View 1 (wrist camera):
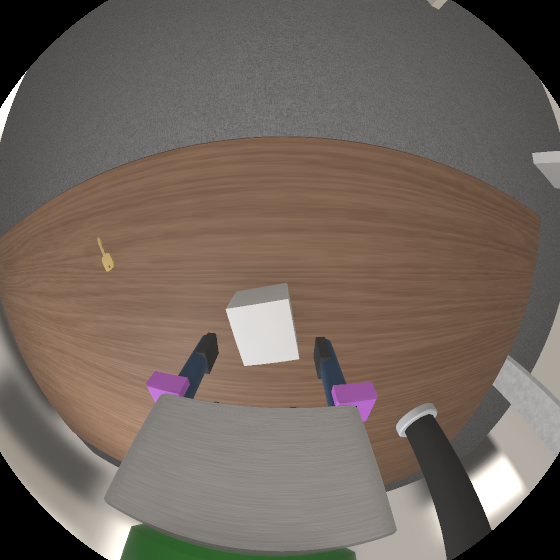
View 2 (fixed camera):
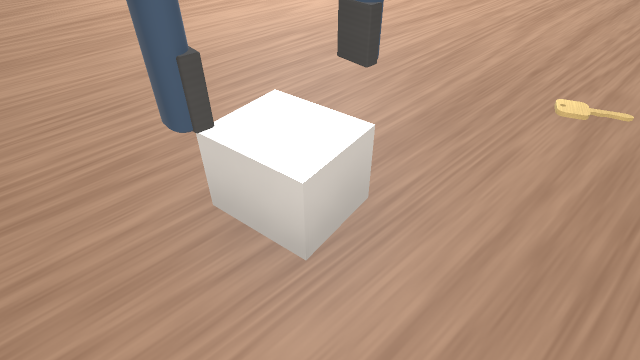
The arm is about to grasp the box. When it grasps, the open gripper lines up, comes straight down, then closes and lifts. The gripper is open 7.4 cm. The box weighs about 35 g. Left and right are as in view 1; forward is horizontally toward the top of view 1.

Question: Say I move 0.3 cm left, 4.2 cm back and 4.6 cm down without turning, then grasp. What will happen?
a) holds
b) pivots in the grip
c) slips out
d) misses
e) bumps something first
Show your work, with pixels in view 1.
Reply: Open fingertips: (232, 352) and (302, 354)
Their height above the table: 2.1 cm
Way in: clear.
The fingers overlap it by 2.3 cm from their tips.
They meet a corner or a slope.
That's too steep for friction to hold.
Answer: c
